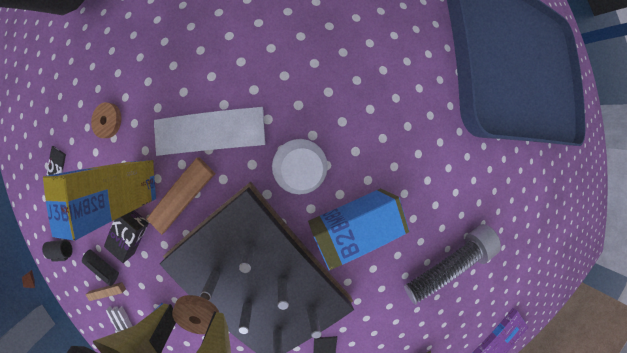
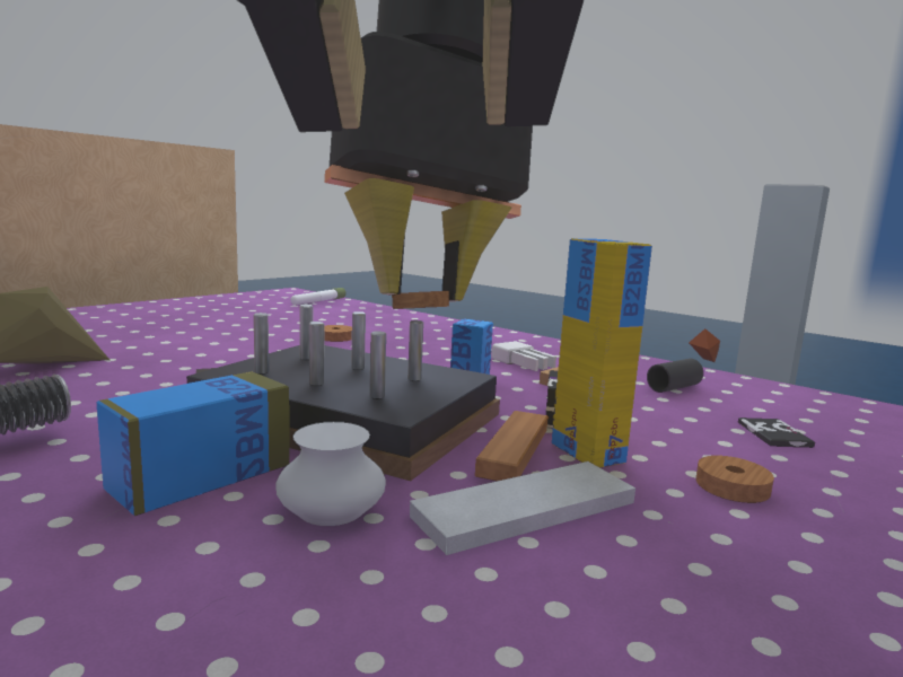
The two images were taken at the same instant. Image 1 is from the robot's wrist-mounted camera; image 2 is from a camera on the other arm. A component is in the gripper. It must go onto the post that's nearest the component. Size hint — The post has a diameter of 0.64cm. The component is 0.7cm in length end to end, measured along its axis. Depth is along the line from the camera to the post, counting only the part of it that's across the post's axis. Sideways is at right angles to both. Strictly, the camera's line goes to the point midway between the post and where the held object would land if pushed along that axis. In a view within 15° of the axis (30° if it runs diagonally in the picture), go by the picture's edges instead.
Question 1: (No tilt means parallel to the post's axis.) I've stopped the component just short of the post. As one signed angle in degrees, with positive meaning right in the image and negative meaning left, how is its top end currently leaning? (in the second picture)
-5°

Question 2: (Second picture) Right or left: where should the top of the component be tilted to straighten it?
right

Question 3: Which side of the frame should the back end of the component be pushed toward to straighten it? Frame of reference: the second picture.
Right

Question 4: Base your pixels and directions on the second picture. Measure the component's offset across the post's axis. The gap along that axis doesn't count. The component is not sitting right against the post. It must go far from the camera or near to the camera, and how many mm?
Near to the camera, by 9 mm.

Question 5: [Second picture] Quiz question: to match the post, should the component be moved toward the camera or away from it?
Toward it

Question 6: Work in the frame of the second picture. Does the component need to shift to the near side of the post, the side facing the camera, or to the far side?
near

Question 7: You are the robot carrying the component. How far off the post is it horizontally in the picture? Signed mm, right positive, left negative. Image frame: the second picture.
+2 mm

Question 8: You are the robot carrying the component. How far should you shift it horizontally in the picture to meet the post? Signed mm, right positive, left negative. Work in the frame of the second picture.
-2 mm

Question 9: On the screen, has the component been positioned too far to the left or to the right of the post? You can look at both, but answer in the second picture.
It has been positioned too far to the right.

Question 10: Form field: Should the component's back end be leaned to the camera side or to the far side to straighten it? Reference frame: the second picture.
The back end should be leaned 10° to the camera side.

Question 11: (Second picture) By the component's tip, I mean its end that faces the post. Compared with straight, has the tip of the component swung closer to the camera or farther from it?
closer

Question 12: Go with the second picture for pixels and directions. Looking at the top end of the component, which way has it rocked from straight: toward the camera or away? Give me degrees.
Away from the camera, 10°
